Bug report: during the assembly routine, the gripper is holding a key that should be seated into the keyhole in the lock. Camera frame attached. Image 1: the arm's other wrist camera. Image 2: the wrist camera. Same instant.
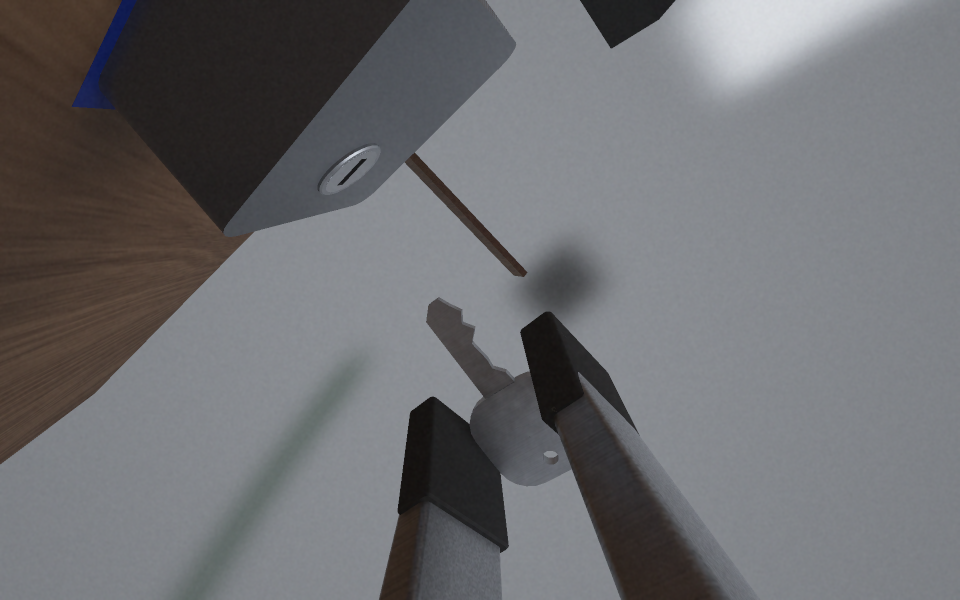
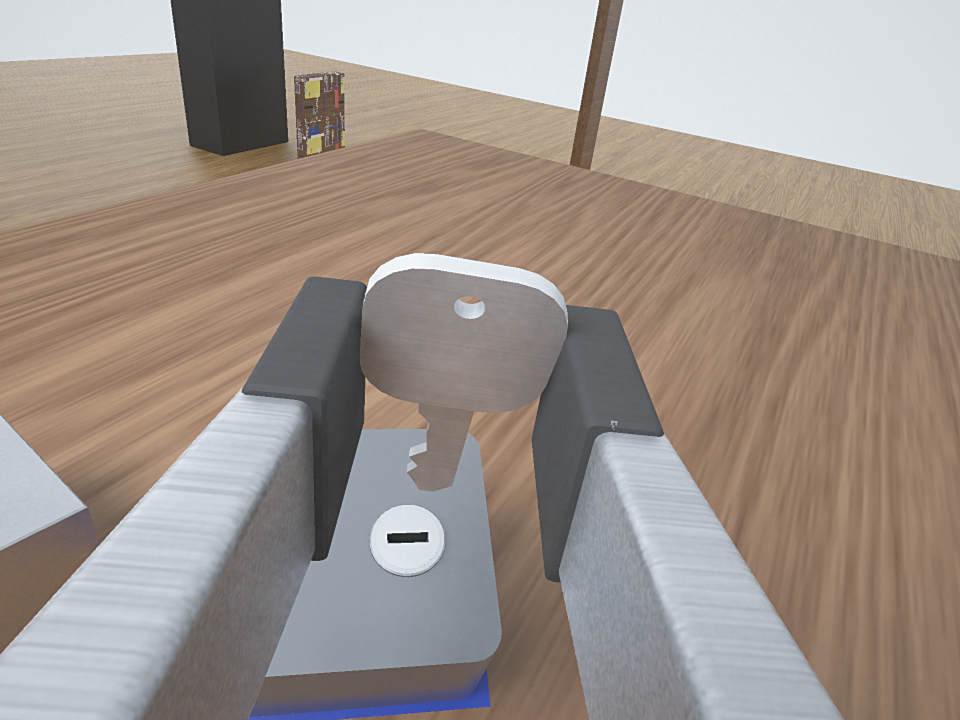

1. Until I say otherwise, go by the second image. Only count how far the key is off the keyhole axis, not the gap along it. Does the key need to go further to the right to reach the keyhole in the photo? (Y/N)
N
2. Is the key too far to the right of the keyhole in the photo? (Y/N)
Y
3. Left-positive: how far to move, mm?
2.3 mm
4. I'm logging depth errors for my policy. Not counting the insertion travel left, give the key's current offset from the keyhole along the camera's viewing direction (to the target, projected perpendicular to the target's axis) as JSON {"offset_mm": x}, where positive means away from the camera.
{"offset_mm": -6.1}
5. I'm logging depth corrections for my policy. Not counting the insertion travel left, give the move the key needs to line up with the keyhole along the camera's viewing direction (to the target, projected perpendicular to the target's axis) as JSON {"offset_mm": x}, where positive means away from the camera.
{"offset_mm": 6.1}
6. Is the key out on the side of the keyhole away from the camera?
No
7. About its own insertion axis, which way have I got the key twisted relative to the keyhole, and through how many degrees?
Clockwise, through 9 degrees.
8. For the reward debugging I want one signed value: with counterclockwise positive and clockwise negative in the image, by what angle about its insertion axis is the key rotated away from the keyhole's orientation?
-9°
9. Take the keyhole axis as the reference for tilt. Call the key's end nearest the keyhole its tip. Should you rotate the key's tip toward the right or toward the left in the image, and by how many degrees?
Toward the right, 2°
